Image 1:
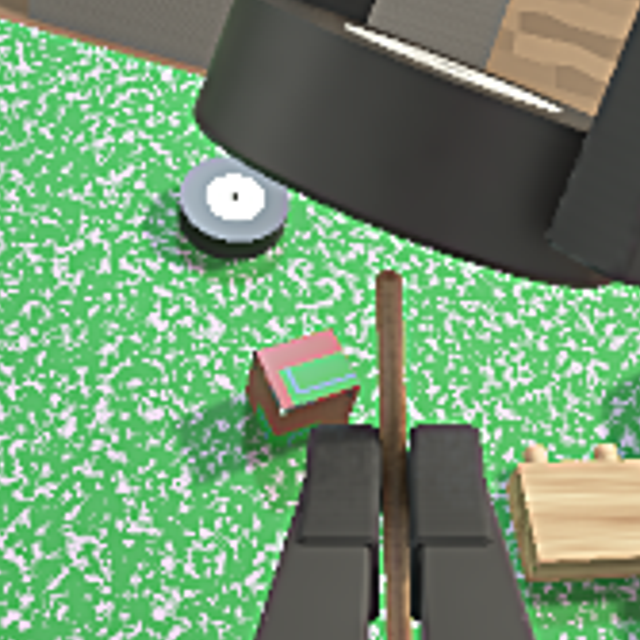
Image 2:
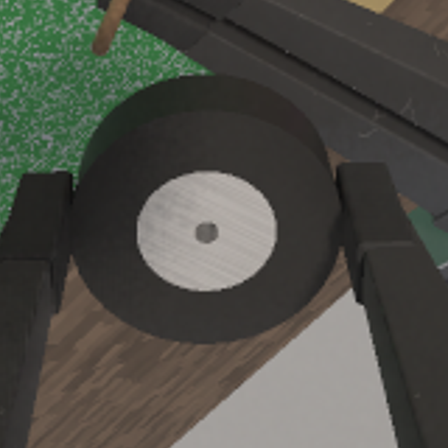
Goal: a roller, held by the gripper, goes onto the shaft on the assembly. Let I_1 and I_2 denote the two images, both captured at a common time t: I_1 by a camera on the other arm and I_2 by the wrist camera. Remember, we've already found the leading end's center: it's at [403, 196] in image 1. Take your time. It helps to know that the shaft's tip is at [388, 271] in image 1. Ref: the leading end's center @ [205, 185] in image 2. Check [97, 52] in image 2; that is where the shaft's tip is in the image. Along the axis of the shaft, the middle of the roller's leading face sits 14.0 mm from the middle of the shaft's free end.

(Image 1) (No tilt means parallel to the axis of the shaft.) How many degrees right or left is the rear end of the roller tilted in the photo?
23° right.
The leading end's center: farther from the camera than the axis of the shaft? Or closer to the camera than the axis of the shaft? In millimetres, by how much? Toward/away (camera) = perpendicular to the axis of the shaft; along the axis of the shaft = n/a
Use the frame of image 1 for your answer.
closer, 26.6 mm
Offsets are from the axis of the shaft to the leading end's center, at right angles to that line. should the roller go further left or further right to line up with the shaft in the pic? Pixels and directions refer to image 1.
further left
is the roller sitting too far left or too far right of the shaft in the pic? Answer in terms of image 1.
too far right
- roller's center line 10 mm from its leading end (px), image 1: [441, 99]
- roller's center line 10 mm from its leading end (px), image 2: [206, 220]
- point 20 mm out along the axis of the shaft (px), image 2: [60, 136]
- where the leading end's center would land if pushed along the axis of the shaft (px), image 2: [221, 125]
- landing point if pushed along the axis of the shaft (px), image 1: [407, 337]
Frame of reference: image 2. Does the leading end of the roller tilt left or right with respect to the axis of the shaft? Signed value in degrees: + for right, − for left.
-7
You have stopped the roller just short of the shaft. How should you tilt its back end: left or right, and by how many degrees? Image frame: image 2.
Left, 7°
